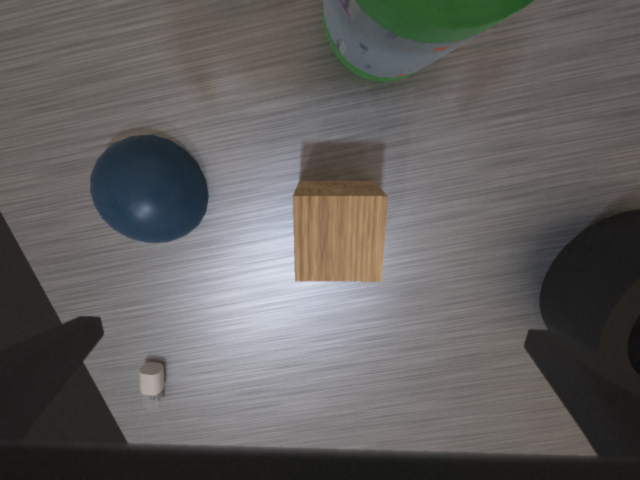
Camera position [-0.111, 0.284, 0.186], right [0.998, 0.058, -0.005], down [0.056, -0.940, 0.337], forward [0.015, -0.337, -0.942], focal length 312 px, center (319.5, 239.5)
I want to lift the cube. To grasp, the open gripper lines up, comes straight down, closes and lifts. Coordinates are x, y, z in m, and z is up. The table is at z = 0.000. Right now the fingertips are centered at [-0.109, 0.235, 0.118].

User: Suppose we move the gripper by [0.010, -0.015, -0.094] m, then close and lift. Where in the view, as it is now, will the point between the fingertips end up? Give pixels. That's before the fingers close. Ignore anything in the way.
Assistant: [335, 252]

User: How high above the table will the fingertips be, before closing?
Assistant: 0.024 m

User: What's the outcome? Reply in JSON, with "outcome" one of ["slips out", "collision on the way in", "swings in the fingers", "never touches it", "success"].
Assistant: {"outcome": "success"}

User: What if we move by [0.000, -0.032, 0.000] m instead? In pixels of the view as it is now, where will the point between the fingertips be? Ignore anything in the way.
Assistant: [309, 421]

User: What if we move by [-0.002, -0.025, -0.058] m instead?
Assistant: [311, 300]

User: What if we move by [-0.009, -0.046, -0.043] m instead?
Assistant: [291, 359]

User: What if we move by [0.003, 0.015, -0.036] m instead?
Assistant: [328, 233]
